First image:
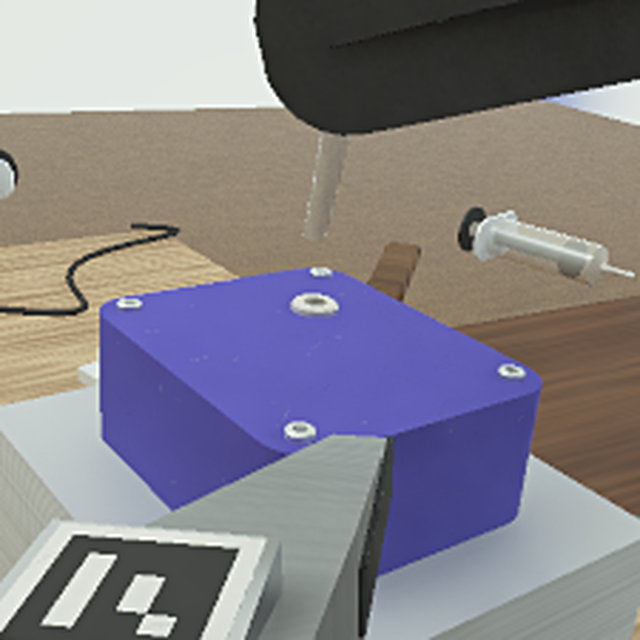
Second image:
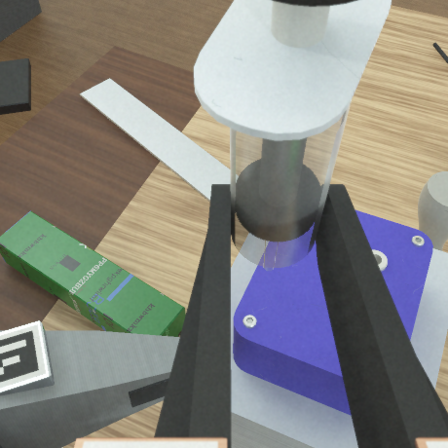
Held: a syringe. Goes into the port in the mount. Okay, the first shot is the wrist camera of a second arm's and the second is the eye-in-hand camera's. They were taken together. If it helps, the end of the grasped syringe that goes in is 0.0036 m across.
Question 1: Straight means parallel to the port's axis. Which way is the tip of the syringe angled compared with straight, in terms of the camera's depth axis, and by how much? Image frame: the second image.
Away from the camera, 7°

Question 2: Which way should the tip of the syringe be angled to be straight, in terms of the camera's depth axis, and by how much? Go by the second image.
Toward the camera, 7°

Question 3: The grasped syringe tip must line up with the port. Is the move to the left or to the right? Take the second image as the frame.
right

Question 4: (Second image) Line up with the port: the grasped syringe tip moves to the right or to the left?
right

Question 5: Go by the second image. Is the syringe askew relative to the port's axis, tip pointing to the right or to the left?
left

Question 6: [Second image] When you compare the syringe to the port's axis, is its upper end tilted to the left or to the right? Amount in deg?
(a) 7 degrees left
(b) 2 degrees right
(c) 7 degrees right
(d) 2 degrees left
b

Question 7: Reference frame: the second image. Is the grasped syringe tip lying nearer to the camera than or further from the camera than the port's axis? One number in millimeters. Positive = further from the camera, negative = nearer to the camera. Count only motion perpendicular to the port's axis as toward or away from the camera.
-29.3

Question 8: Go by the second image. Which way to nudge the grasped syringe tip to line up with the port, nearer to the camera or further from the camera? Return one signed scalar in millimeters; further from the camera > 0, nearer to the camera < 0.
29.3

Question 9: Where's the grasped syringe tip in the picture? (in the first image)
[314, 237]

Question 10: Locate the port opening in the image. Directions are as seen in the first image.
[315, 301]

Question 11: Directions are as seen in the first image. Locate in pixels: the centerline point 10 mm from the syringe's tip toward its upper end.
[330, 162]

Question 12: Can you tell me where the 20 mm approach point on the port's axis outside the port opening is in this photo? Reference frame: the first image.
[324, 190]

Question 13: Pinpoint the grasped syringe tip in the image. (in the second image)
[268, 266]

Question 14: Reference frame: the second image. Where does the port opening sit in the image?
[375, 259]

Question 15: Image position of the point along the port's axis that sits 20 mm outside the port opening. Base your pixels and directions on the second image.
[388, 220]

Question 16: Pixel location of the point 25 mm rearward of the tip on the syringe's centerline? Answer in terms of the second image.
[274, 218]

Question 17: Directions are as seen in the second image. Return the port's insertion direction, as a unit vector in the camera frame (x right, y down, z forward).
[0.00, 0.63, 0.78]

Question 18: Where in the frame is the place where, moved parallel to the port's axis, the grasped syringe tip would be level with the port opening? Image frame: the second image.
[264, 312]

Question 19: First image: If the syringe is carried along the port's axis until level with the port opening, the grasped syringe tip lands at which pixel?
[300, 409]
